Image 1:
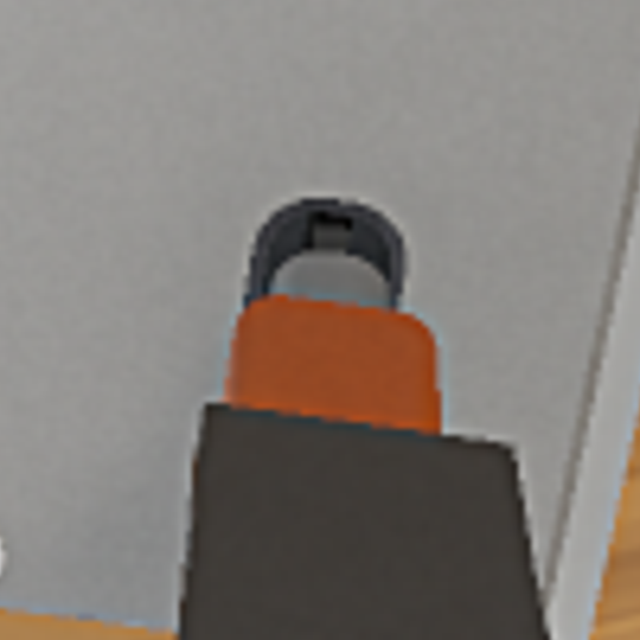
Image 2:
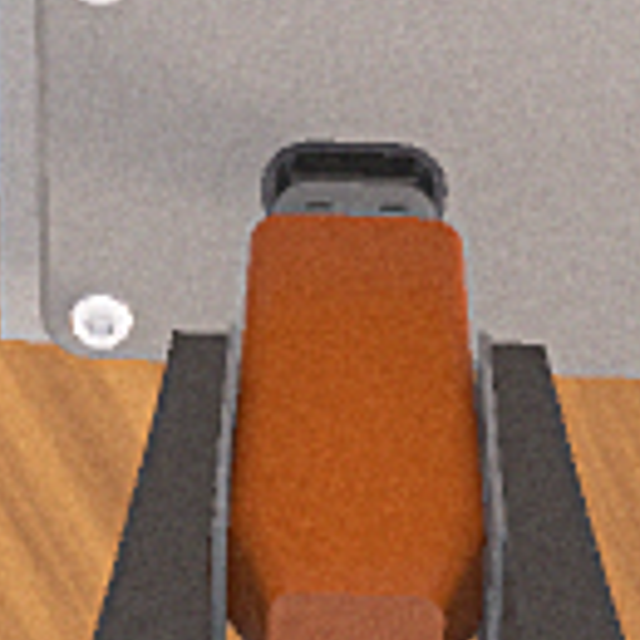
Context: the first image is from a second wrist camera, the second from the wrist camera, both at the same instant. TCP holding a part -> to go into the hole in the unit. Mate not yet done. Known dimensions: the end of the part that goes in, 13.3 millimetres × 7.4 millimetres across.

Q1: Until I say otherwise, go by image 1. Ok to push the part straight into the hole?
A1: Yes. It's lined up and straight, so slide it straight in.
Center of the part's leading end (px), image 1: (320, 343)
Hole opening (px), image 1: (320, 307)
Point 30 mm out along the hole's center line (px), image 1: (321, 627)
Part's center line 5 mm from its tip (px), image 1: (320, 392)
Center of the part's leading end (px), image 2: (354, 220)
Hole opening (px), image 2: (353, 192)
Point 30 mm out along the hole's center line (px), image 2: (354, 432)
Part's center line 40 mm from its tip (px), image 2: (355, 577)
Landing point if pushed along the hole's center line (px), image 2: (354, 192)
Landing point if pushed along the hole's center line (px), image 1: (320, 306)
